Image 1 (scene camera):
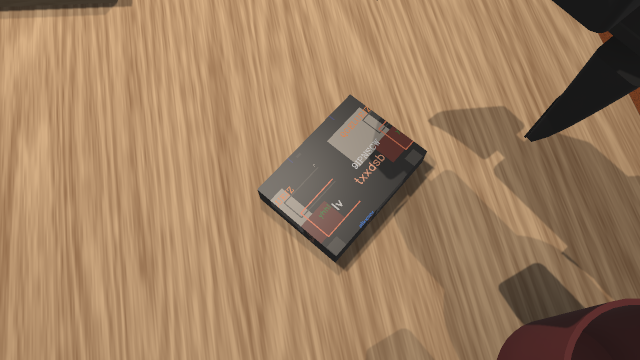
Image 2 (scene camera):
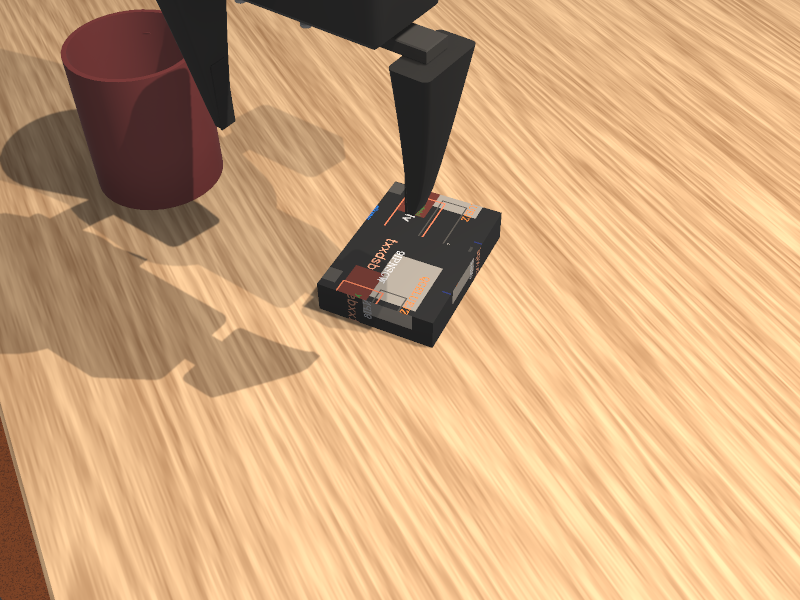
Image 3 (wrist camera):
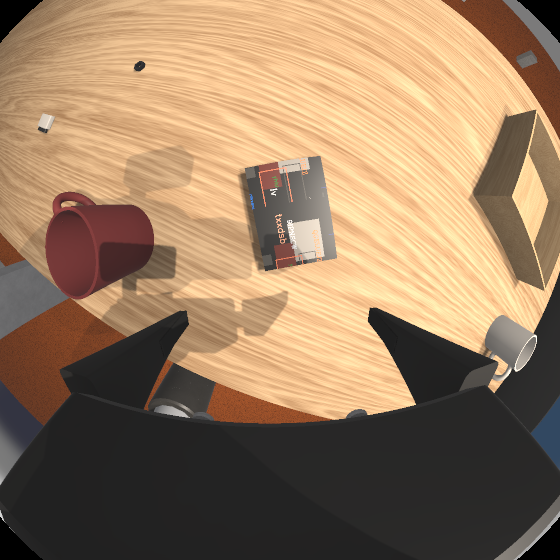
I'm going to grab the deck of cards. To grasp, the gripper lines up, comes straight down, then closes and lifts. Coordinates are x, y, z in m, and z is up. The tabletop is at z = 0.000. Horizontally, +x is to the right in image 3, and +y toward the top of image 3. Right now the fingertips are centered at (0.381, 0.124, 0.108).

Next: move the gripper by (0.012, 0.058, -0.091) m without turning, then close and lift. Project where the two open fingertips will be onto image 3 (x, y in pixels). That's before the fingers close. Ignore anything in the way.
(231, 214) and (349, 214)

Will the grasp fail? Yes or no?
No

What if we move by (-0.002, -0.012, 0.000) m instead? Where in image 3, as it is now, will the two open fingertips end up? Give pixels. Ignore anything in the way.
(188, 334) and (363, 331)

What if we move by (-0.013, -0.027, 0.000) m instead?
(177, 352) and (343, 352)

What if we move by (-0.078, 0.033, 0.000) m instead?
(86, 267) and (233, 260)

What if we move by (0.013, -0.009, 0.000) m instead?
(209, 331) and (384, 326)

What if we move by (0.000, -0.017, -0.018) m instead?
(200, 327) and (355, 324)

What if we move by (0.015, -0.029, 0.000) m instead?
(217, 358) and (381, 352)

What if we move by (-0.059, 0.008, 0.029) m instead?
(85, 320) and (269, 329)

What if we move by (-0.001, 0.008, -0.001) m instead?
(185, 303) and (368, 301)
